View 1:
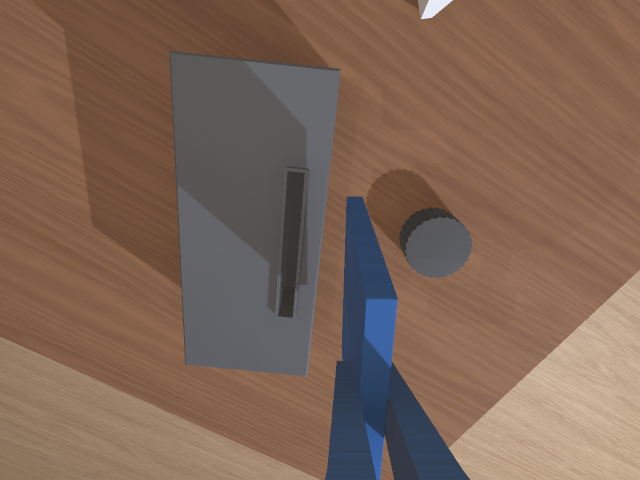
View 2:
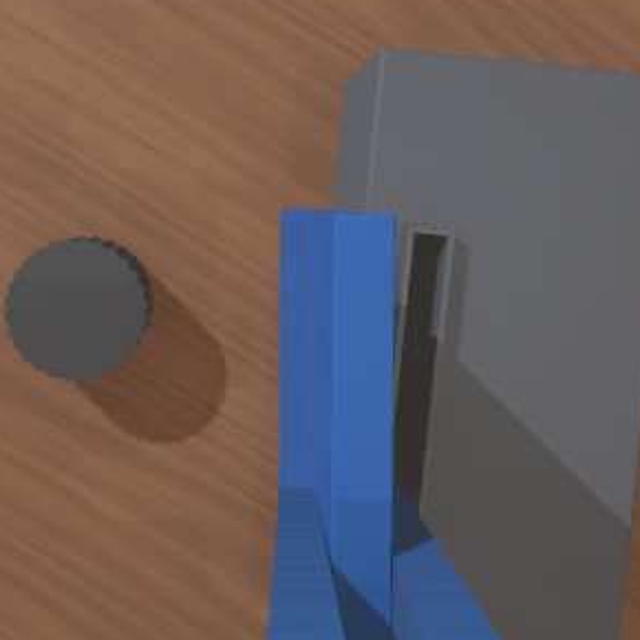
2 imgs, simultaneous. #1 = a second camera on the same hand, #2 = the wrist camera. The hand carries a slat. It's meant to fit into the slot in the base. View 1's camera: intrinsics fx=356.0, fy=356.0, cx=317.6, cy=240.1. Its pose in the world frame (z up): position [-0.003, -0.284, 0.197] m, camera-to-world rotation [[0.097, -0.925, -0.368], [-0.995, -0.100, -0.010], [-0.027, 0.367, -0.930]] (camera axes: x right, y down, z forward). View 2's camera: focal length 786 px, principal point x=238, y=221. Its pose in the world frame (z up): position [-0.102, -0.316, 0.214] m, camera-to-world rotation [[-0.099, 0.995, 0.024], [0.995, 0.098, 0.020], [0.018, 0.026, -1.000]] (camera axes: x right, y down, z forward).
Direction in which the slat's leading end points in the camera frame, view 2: [-0.02, -0.03, 1.00]
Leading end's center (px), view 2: x=294, y=388
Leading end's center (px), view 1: x=351, y=278
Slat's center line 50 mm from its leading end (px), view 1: x=361, y=363
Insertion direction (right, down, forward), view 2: [-0.02, -0.03, 1.00]
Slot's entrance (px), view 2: x=413, y=400
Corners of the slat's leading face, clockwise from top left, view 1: x=346, y=196, x=362, y=196, x=354, y=346, x=341, y=346
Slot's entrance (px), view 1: x=290, y=250

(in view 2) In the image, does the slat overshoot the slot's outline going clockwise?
No.

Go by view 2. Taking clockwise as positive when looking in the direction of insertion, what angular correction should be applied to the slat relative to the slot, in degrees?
5°
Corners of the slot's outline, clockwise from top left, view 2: x=414, y=232, x=448, y=236, x=413, y=566, x=379, y=563
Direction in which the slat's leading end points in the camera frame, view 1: [0.03, -0.37, 0.93]
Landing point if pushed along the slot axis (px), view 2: x=288, y=372
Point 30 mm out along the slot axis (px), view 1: x=281, y=283
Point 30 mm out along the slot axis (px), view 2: x=456, y=445
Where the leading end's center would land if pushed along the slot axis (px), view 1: x=349, y=263
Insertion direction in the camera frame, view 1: [0.03, -0.37, 0.93]

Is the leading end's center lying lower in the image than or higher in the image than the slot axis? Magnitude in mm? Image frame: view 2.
Higher, 5.9 mm

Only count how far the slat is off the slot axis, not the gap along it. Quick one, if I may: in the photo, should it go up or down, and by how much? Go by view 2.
Down, 5.9 mm
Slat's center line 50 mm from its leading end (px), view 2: x=330, y=485
